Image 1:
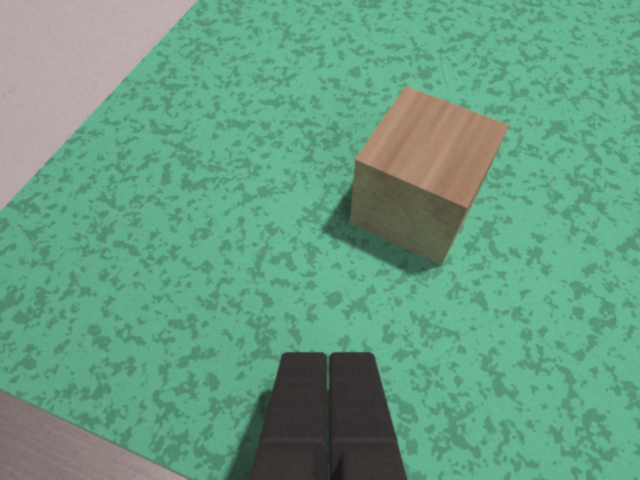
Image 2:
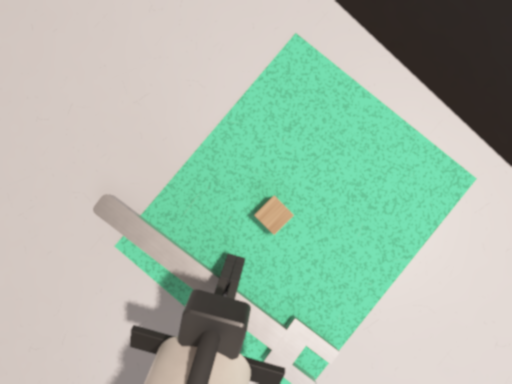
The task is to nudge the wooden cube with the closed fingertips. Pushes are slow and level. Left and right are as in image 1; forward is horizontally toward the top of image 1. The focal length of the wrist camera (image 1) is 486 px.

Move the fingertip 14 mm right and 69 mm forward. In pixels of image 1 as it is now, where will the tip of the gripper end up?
[376, 147]

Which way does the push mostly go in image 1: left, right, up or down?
up

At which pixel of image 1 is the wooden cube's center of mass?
[423, 177]

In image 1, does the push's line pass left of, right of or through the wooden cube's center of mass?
Left of it

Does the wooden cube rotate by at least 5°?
Yes.

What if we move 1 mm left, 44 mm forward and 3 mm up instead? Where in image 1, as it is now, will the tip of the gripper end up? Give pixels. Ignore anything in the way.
[321, 220]

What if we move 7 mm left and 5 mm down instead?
[295, 410]

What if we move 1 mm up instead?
[328, 404]
